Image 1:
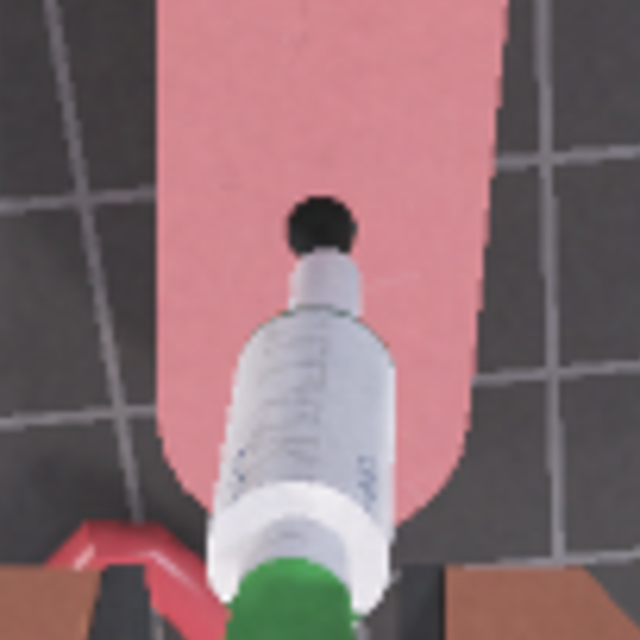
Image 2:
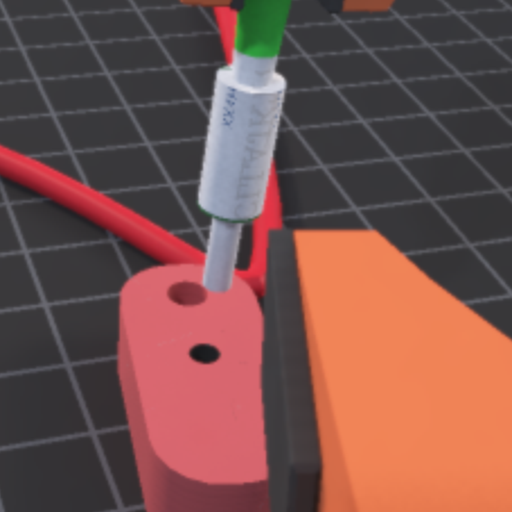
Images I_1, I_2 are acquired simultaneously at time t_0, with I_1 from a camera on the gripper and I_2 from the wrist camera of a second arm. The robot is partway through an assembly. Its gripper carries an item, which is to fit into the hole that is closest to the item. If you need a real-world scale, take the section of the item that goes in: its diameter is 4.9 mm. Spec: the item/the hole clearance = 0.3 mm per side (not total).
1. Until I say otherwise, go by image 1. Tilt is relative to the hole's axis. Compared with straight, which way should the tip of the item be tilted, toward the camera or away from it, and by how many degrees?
Away from the camera, 2°

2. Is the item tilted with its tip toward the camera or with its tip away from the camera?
It's tilted 2° with its tip toward the camera.

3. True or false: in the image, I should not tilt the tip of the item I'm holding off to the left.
False

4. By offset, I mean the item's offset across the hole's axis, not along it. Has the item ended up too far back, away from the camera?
No
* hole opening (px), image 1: [320, 231]
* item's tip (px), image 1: [327, 280]
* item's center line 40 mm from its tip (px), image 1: [294, 594]
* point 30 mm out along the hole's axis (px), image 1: [334, 401]
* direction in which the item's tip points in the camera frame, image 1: [0.00, -0.62, 0.79]
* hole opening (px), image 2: [204, 353]
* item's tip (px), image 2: [216, 284]
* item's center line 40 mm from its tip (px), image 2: [254, 57]
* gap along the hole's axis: 17.3 mm
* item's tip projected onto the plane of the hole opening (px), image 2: [209, 364]
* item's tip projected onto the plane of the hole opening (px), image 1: [319, 191]

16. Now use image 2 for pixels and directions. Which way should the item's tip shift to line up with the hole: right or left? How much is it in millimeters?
left, 1.0 mm

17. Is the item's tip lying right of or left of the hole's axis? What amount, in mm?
right, 1.0 mm

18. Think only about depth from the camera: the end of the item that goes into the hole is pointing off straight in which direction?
Toward the camera

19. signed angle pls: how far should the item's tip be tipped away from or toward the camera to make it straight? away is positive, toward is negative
+4°
